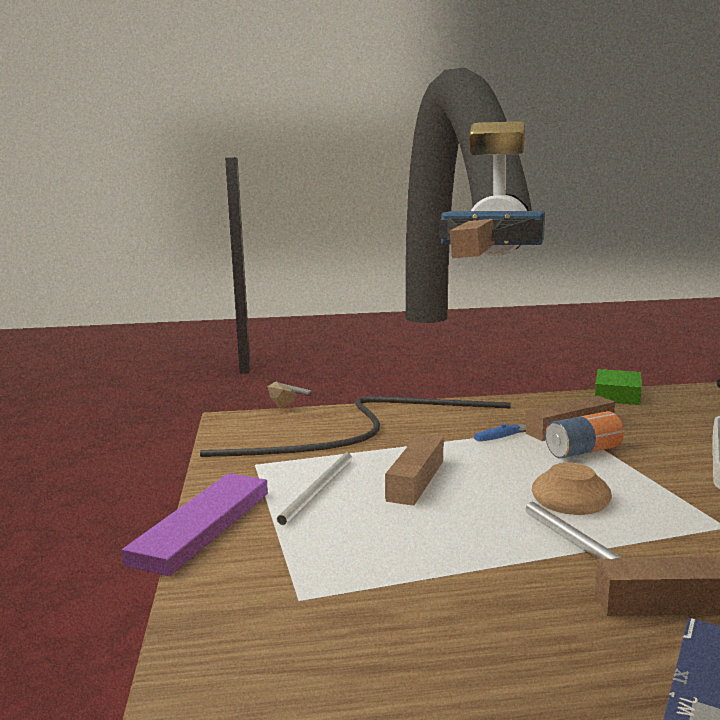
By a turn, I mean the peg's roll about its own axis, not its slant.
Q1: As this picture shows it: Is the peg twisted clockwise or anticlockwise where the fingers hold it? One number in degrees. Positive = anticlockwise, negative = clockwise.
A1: 6
